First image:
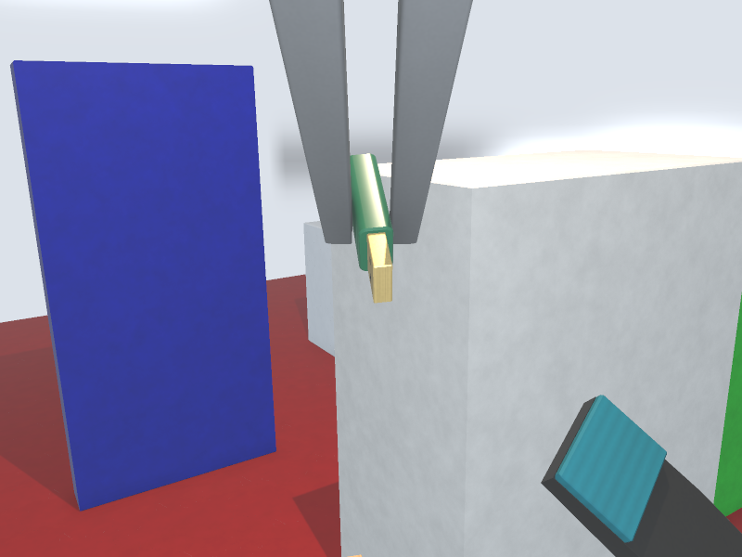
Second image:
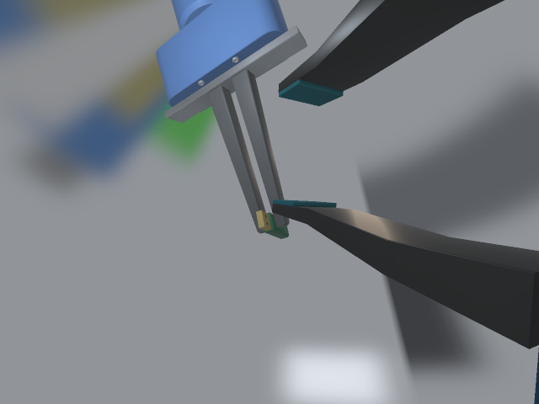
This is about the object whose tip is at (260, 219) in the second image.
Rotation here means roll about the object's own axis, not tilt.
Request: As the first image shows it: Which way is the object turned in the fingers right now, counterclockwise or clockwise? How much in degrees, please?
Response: counterclockwise, 1°
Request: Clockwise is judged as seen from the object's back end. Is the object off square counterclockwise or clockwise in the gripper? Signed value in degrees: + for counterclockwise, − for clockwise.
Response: -1
